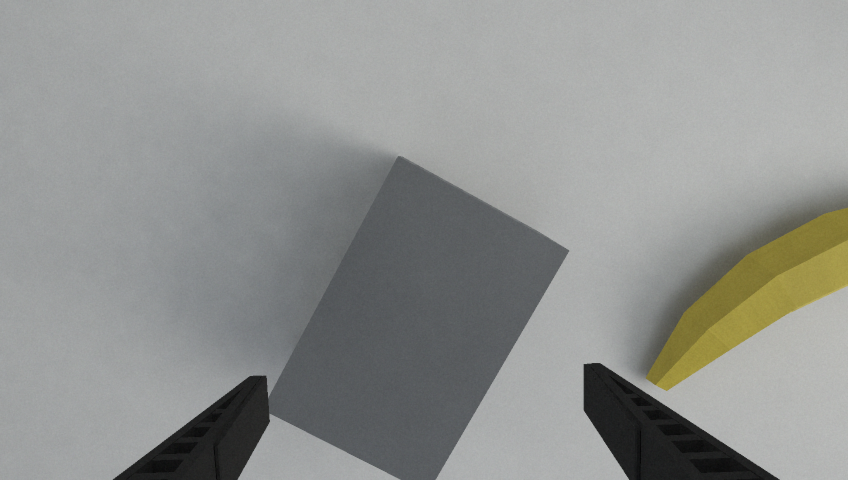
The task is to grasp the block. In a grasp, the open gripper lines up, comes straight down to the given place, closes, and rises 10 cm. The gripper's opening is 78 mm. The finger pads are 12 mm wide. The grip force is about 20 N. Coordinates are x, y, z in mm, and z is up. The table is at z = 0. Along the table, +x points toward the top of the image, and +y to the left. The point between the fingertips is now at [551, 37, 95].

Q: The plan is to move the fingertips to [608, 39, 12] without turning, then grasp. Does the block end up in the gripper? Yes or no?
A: No

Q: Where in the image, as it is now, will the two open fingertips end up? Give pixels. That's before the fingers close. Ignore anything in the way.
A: [312, 163] and [522, 155]
